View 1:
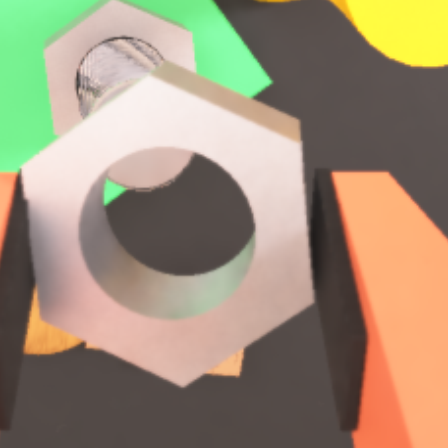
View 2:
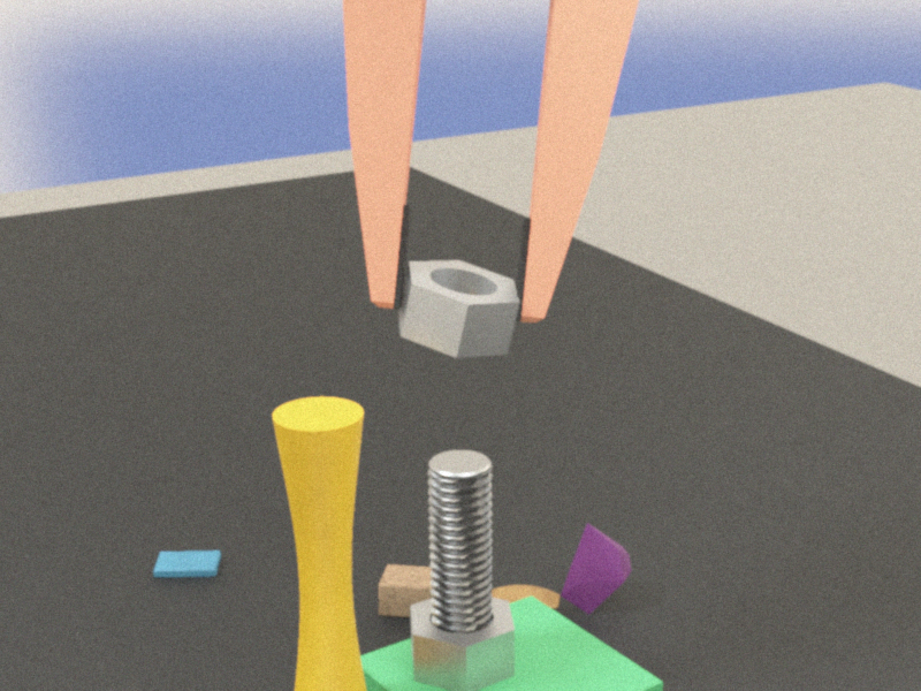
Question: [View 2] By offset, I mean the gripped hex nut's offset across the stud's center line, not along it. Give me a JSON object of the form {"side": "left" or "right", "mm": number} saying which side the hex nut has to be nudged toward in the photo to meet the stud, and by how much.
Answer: {"side": "right", "mm": 2.2}

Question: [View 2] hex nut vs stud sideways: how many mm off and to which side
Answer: 2.2 mm, left

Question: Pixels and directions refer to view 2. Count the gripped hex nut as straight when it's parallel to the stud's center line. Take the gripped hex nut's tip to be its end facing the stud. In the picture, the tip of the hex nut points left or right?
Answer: left

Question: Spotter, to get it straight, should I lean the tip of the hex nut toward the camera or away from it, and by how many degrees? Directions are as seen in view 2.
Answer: Toward the camera, 3°
